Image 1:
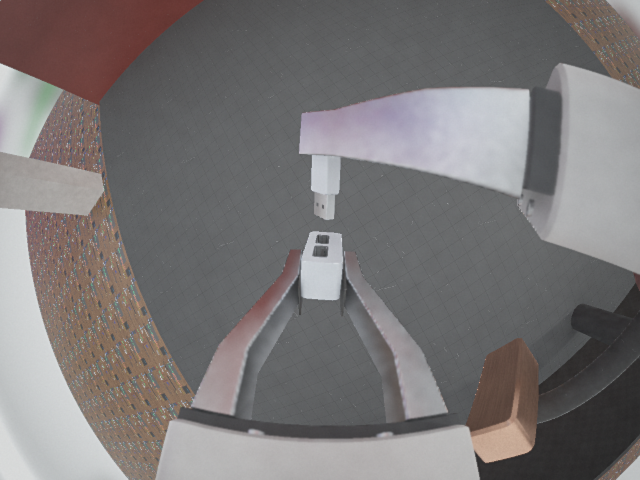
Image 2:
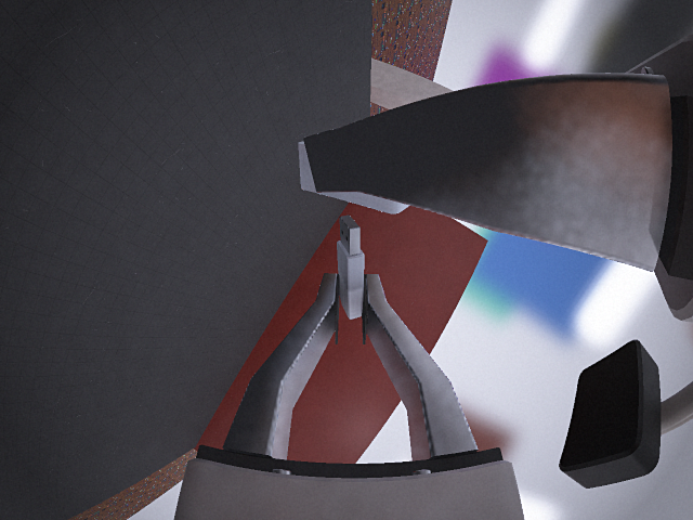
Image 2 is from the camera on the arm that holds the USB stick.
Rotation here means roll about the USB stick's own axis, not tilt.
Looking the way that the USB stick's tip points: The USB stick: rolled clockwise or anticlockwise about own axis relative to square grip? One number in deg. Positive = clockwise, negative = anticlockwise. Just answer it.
21

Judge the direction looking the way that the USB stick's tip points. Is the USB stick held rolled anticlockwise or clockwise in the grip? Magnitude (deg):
Clockwise, 21°

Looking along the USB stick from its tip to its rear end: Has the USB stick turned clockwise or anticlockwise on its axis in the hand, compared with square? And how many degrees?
Anticlockwise, 21°
